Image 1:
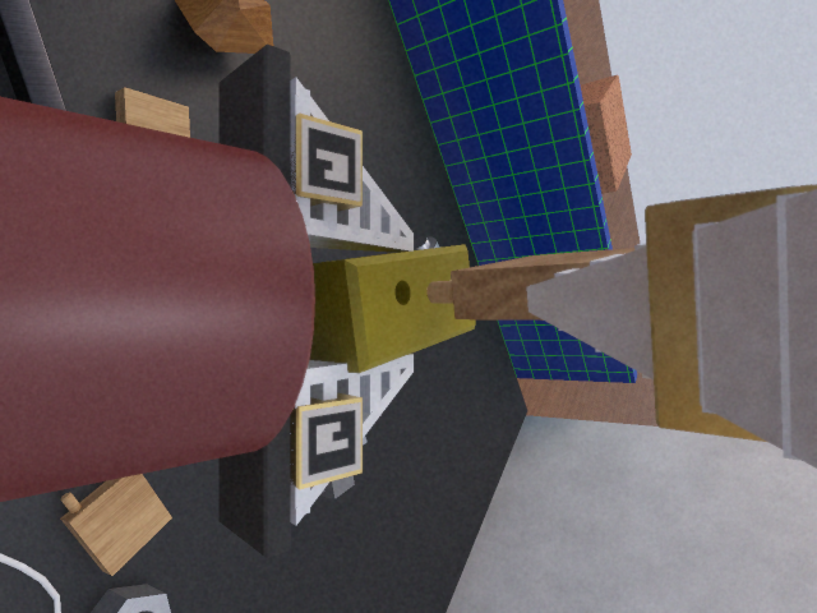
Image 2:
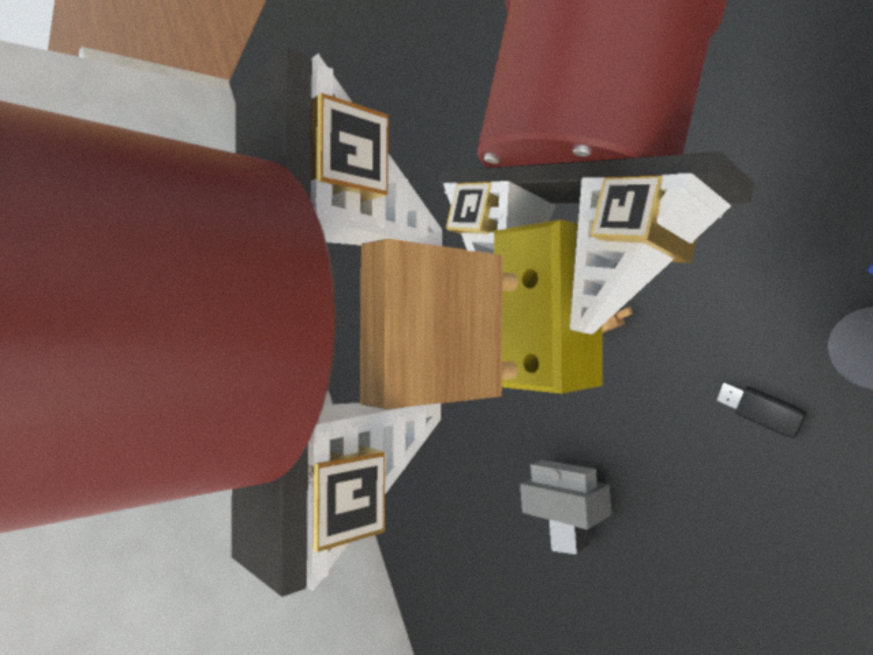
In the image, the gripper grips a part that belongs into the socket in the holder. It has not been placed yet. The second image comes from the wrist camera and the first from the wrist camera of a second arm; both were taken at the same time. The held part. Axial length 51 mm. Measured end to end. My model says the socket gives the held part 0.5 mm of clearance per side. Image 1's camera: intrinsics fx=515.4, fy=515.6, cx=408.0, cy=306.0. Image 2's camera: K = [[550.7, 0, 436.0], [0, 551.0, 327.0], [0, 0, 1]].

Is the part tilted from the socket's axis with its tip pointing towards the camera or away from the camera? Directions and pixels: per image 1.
away
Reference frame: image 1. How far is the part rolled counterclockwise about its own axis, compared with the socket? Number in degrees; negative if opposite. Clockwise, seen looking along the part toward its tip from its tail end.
0
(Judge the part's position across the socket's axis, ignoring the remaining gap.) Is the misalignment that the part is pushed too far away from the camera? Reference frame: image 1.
Yes
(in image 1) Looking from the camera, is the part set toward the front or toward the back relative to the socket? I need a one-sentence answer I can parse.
It is set toward the back.
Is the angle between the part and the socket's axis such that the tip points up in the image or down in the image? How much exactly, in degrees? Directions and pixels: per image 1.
up, 1°
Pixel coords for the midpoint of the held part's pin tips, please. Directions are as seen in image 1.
(461,285)
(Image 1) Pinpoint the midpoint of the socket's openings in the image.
(432,286)
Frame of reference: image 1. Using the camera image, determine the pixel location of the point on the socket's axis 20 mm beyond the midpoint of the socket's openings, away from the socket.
(500,281)
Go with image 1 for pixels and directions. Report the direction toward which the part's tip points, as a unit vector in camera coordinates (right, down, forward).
[-0.77, 0.01, 0.64]
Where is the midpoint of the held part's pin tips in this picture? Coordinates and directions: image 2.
(512,326)
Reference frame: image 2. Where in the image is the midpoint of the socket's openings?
(530,321)
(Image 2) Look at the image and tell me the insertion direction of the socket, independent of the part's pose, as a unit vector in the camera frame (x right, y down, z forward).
[0.73, -0.03, 0.68]
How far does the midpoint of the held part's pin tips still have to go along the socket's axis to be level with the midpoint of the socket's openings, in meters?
0.008 m
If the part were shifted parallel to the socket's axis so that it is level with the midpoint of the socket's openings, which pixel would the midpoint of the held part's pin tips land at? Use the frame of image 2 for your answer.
(529,325)
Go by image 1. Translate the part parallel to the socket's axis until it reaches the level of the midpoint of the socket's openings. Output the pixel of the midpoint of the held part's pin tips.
(435,287)
